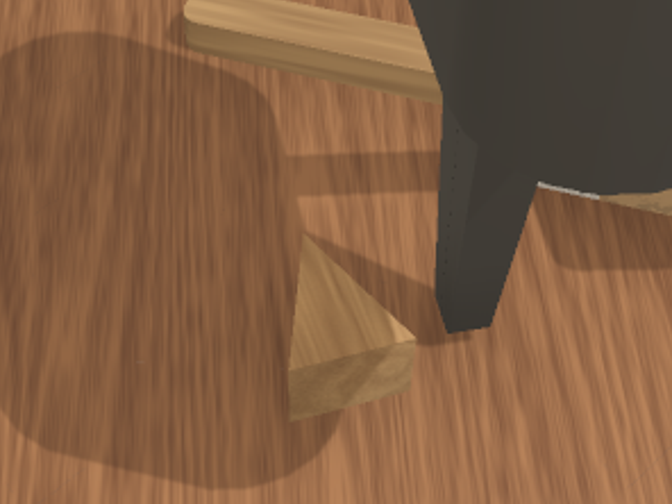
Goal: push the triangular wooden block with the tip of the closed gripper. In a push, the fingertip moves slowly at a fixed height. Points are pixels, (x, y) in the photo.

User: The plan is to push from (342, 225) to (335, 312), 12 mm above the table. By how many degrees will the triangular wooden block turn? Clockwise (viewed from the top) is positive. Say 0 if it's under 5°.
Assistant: -31
